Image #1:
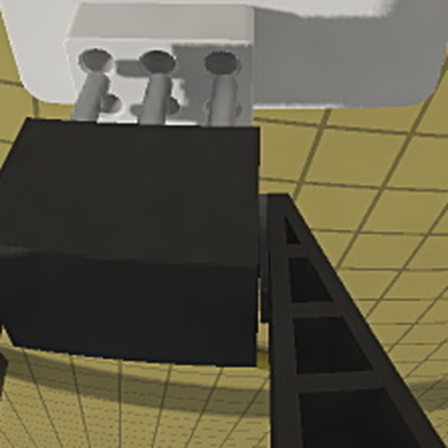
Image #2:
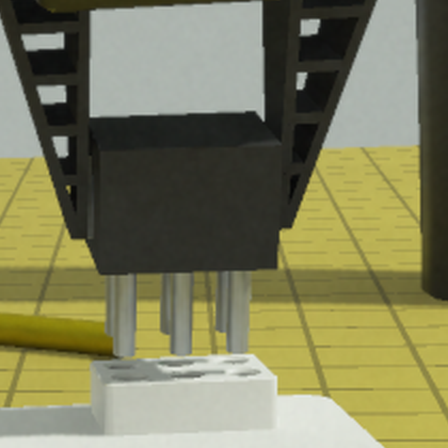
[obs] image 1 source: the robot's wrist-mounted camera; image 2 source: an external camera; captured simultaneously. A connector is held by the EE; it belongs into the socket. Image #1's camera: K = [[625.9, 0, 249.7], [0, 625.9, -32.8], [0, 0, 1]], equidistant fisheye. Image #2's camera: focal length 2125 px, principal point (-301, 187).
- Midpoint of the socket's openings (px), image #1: (161, 87)
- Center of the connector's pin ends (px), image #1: (162, 109)
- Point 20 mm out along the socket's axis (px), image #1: (149, 166)
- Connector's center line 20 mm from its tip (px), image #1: (147, 180)
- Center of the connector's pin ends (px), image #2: (175, 341)
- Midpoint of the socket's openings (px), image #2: (180, 368)
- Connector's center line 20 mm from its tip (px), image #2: (177, 254)
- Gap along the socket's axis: 6.1 mm
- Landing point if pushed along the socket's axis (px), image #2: (176, 368)
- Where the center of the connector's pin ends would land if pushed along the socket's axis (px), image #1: (166, 87)
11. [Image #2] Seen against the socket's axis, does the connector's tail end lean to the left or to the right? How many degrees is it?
Right, 2.7 degrees
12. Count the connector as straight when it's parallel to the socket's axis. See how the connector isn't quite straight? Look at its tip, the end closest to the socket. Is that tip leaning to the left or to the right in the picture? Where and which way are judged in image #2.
Left
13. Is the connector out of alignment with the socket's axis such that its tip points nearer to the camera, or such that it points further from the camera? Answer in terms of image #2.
Further
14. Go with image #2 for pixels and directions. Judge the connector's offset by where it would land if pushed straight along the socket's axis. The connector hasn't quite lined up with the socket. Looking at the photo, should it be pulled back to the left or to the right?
It should be pulled back to the right.
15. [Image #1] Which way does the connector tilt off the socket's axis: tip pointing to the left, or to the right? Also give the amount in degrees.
Right, 2.9 degrees
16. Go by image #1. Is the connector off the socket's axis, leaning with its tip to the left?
No
